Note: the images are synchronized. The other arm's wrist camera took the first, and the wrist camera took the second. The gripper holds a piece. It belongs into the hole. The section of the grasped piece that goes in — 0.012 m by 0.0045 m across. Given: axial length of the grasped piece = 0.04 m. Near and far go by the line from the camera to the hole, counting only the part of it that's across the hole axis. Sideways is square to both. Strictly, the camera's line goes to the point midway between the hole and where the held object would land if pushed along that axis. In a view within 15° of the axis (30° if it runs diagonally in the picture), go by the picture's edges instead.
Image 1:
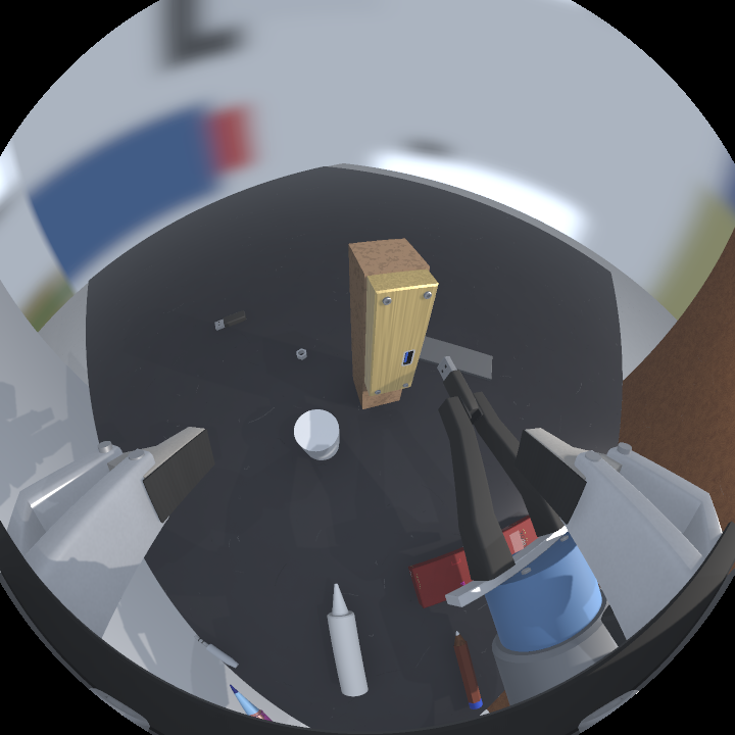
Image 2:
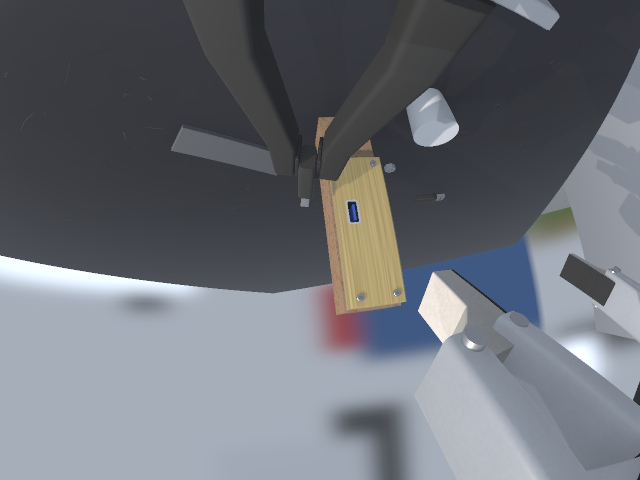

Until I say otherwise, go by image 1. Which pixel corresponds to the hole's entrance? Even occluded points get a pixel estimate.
(408, 358)
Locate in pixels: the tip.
(443, 361)
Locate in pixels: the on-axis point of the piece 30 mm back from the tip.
(463, 399)
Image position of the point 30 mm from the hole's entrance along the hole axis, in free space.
(427, 399)
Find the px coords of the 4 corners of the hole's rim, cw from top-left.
(405, 352), (413, 350), (410, 363), (402, 365)
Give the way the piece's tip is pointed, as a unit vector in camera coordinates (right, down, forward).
[-0.29, -0.80, 0.53]
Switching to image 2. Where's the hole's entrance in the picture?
(353, 211)
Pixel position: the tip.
(305, 197)
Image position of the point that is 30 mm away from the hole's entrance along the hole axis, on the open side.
(365, 188)
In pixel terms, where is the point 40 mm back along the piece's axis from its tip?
(308, 156)
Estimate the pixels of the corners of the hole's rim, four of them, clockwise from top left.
(347, 201), (355, 201), (359, 221), (350, 222)
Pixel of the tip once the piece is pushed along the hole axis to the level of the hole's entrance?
(305, 198)
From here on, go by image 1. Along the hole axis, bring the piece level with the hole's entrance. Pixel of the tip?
(441, 359)
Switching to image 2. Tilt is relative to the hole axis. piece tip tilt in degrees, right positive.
2
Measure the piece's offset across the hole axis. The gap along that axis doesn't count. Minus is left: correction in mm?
28.0 mm
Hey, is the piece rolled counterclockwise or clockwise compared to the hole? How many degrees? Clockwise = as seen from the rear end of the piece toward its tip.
Clockwise, 11°
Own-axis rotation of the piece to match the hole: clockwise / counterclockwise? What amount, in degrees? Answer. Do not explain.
Counterclockwise, 11°
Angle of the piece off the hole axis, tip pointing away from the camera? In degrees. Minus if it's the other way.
-1
